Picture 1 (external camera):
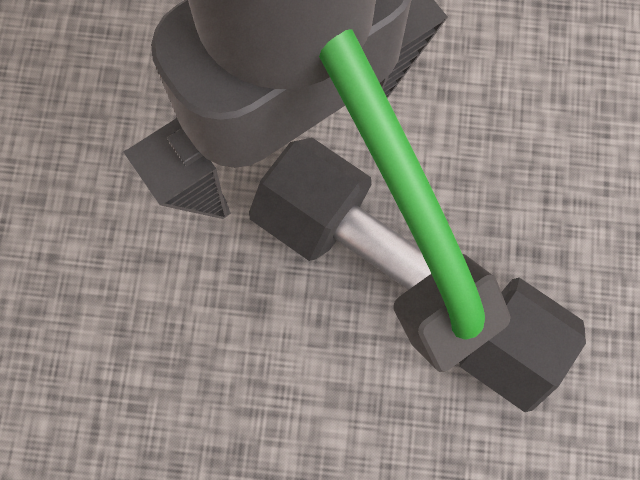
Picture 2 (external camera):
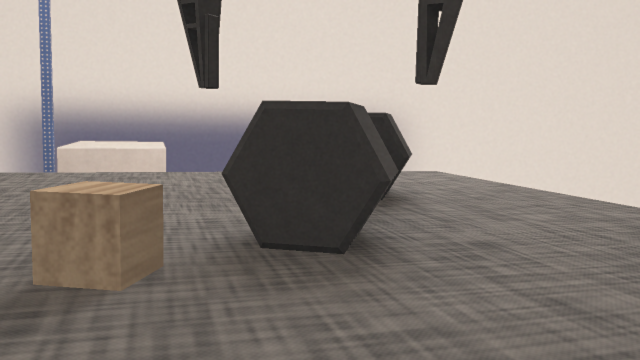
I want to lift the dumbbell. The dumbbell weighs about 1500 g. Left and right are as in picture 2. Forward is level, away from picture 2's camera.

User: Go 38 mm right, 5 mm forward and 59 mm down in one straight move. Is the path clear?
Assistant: No
